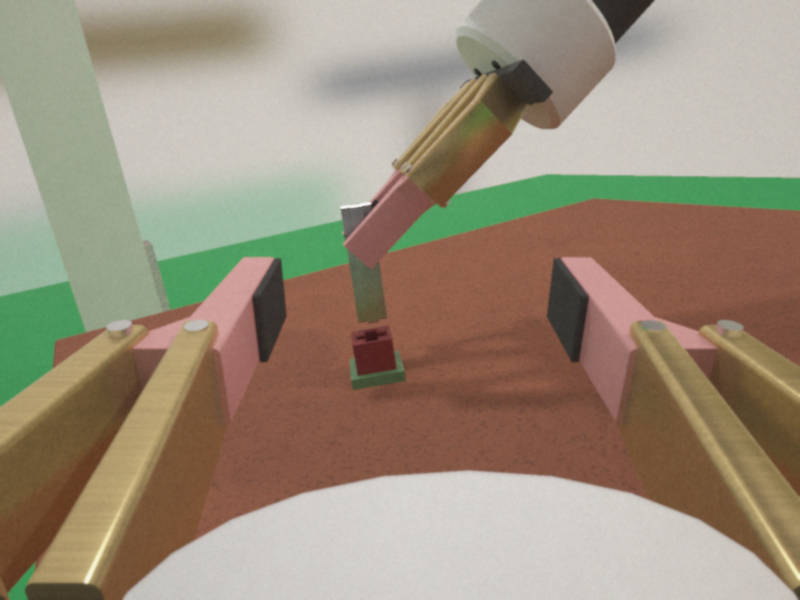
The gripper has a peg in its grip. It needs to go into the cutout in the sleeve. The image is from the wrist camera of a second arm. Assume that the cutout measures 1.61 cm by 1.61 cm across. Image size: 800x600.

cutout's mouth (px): x=371, y=335
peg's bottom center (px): x=372, y=319
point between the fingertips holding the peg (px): x=356, y=250
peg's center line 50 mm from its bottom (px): x=358, y=227
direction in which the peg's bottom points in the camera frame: [0.13, 0.96, 0.23]
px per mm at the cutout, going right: 1.8
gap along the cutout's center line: 10 mm
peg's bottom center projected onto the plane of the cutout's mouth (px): x=375, y=336
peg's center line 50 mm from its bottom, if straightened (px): x=358, y=228
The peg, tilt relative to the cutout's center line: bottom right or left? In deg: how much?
left, 1°
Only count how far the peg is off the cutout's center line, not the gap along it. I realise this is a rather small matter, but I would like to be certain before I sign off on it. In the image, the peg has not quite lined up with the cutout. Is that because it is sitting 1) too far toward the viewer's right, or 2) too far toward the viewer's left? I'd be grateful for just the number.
1
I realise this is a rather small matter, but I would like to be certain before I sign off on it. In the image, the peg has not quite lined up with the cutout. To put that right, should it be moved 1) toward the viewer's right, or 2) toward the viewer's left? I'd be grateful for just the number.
2
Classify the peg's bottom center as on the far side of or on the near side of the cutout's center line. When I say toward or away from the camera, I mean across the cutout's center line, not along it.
near side
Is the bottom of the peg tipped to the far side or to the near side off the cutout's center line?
near side
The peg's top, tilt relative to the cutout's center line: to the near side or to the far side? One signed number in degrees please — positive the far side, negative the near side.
5
